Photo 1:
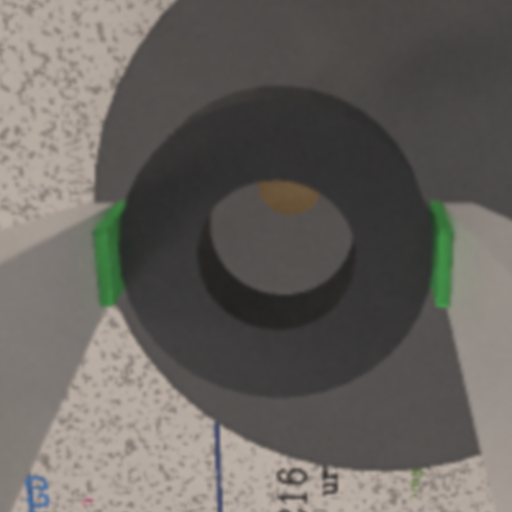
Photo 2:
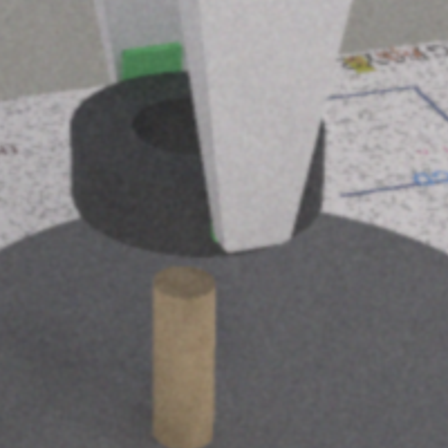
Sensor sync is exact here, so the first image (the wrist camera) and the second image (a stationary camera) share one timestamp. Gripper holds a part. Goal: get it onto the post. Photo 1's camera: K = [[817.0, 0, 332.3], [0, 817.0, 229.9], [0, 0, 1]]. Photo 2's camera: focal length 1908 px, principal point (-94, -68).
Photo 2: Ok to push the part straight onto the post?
Yes. It's lined up and straight, so guide it straight on.
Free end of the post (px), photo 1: (289, 185)
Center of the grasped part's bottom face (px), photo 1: (282, 228)
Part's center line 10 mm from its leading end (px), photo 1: (278, 247)
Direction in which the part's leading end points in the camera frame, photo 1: [0.00, -0.31, 0.95]
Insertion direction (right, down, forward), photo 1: [0.00, -0.32, 0.95]
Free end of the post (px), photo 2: (184, 282)
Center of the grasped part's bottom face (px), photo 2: (196, 192)
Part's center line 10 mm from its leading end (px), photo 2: (196, 146)
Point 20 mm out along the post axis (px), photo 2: (185, 191)
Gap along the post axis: 20 mm
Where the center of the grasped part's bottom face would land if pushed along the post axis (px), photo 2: (195, 281)
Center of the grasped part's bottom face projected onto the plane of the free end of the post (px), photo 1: (288, 195)
